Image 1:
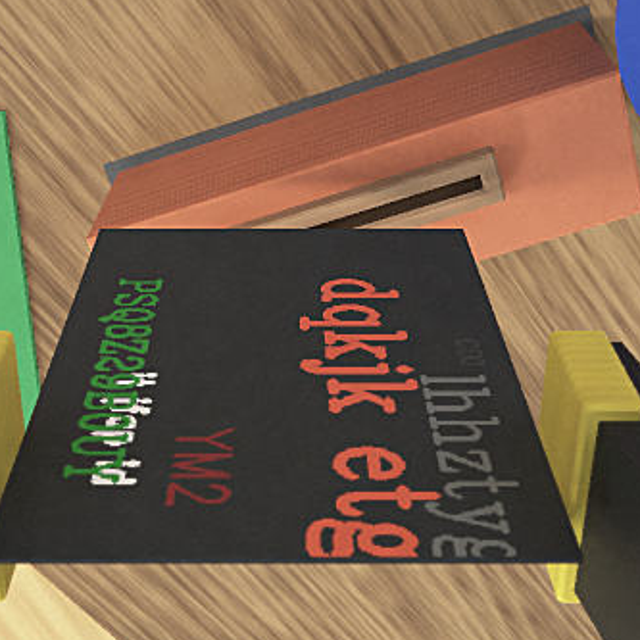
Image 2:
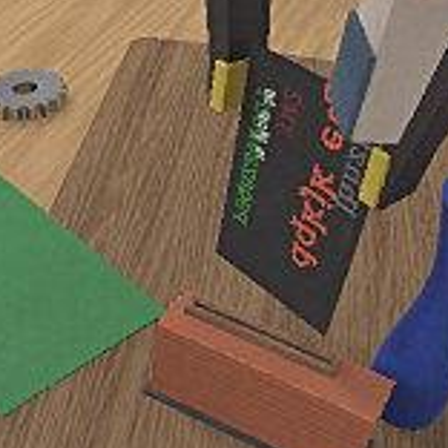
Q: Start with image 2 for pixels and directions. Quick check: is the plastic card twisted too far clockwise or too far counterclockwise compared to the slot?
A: clockwise
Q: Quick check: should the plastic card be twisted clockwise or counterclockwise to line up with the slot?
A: counterclockwise
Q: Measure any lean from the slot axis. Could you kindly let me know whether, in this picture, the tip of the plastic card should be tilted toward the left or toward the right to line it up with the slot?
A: The tip should be tilted toward the right.
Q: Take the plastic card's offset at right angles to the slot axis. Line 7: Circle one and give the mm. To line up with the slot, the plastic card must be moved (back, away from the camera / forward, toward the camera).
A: Forward, toward the camera, 6.8 mm
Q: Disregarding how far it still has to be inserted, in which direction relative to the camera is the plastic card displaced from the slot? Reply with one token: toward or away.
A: away
